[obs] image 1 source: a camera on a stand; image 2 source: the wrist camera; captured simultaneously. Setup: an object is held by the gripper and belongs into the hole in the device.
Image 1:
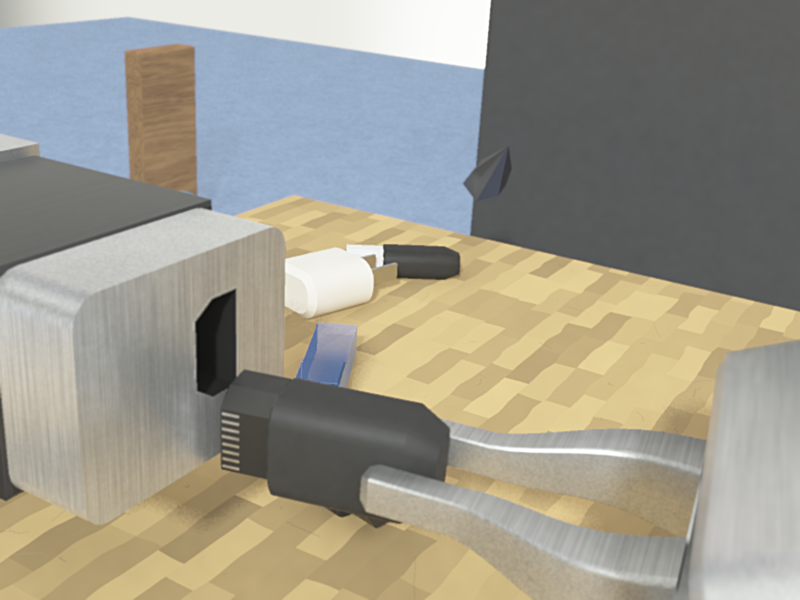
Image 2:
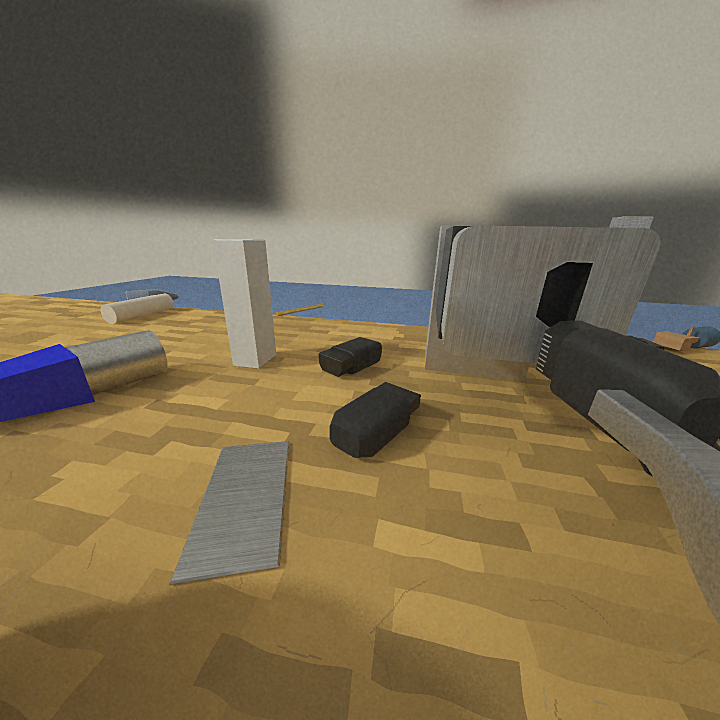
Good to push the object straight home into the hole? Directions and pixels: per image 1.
No. Tilt the object's rear end 8 degrees down in the image and 14 degrees towards the camera, pivoting on its leading end. Turn it 3 degrees clockwise, as seen from its rear end. Shift the object 13.3 mm up in the image and 11.3 mm towards the camera. Then slide it straight in.
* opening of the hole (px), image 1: [216, 346]
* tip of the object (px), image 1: [231, 425]
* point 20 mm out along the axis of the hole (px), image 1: [300, 374]
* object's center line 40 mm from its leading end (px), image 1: [425, 466]
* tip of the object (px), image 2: [555, 349]
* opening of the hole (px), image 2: [561, 296]
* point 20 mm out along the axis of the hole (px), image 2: [593, 309]
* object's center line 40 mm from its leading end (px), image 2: [682, 420]
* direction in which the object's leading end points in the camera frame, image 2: [-0.06, -0.41, 0.91]
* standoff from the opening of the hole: 1.9 mm
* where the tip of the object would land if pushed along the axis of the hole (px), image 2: [553, 347]
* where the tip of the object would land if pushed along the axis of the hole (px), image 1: [224, 422]
